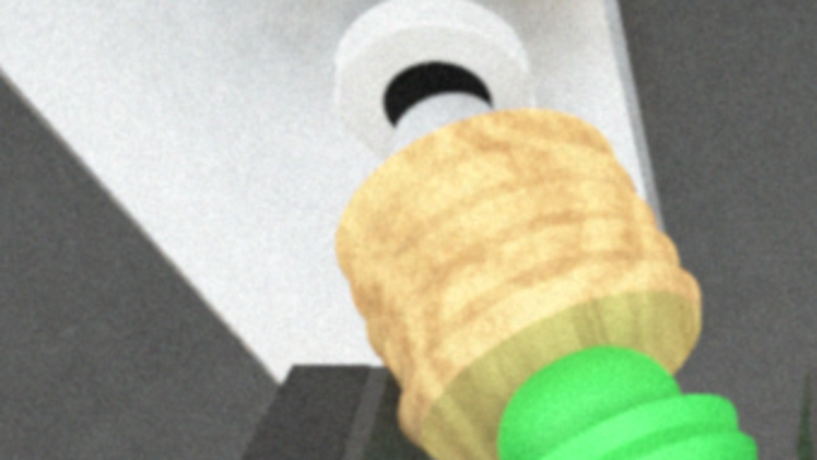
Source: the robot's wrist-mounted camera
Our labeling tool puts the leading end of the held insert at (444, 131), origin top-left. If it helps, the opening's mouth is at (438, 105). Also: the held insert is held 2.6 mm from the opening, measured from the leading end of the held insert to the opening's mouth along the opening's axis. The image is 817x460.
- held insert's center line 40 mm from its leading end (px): (581, 406)
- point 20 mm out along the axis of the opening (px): (449, 221)
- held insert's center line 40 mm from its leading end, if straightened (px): (470, 408)
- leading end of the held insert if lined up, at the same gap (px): (440, 119)
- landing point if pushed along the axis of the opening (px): (442, 117)

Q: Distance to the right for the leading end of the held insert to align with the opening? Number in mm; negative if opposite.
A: 0

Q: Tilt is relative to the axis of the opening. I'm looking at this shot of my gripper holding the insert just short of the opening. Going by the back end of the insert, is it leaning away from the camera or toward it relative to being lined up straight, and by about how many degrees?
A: Away from the camera, 7°

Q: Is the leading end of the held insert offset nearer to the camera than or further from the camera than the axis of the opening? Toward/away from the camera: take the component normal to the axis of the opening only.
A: further
